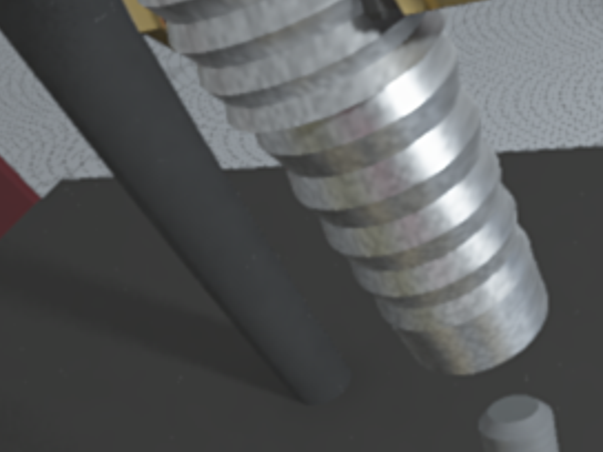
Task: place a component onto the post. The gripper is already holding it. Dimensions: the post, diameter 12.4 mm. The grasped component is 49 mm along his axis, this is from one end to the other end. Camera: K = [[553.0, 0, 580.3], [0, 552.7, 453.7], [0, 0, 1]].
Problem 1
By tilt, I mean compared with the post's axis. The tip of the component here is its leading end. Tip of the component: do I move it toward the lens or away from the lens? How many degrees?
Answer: Toward the lens, 17°

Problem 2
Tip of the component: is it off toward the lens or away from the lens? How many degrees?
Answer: Away from the lens, 17°

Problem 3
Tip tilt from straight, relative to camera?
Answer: 17° away from the camera.

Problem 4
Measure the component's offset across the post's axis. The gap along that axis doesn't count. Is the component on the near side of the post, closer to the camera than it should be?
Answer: No

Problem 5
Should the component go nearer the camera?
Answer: Yes

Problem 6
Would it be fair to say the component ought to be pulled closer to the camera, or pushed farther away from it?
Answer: pulled

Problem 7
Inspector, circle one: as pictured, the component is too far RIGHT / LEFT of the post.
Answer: Left

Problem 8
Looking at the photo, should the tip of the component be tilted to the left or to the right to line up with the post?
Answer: To the left.
